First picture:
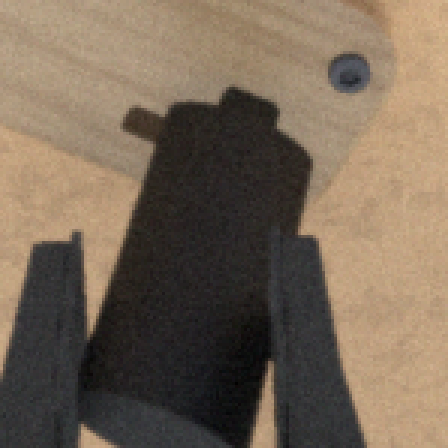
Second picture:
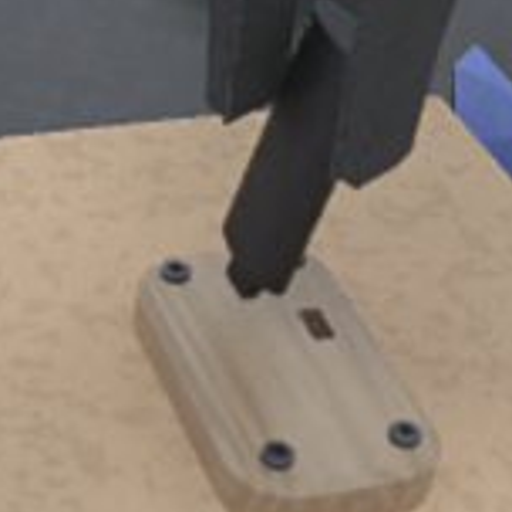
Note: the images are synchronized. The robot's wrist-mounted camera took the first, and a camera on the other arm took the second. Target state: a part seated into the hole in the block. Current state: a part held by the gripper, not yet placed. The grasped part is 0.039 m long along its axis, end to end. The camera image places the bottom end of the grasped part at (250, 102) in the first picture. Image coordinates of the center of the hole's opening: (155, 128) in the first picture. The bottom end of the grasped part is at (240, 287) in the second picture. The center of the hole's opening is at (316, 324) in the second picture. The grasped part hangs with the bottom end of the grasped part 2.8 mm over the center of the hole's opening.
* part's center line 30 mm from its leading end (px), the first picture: (181, 346)
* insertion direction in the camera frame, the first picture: [-0.01, -0.41, 0.91]
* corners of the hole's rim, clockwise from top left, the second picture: (295, 310), (318, 307), (338, 337), (314, 341)
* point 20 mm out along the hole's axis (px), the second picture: (340, 190)
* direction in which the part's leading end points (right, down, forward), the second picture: [-0.22, 0.68, 0.70]
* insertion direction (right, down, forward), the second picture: [-0.01, 0.76, 0.66]
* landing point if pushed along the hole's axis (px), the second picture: (237, 305)
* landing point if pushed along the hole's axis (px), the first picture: (249, 85)
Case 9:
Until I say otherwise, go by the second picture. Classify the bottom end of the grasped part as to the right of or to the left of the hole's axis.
left
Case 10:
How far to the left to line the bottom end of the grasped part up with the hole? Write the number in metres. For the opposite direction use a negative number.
-0.0102
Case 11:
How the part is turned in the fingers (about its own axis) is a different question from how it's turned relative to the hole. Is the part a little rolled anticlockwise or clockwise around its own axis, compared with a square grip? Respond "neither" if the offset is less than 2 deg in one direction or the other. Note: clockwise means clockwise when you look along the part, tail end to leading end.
clockwise
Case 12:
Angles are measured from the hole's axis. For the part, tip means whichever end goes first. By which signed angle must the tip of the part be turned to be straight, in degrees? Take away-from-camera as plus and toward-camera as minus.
-2.0°
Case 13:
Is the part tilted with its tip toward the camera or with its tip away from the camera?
It's tilted 2.0° with its tip away from the camera.
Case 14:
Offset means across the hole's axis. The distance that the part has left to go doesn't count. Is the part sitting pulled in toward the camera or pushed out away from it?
Pushed out away from the camera, 1.2 mm.
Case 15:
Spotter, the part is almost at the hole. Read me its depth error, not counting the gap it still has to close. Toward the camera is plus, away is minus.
-1.2 mm
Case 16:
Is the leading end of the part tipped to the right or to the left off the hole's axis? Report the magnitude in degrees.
left, 12.9 deg
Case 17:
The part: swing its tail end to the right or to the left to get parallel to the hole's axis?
left
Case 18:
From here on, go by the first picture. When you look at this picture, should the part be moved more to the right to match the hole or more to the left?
left
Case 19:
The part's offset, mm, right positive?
9.0 mm
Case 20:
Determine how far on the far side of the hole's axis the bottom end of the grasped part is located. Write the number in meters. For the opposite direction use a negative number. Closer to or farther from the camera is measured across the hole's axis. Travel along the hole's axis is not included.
-0.0050
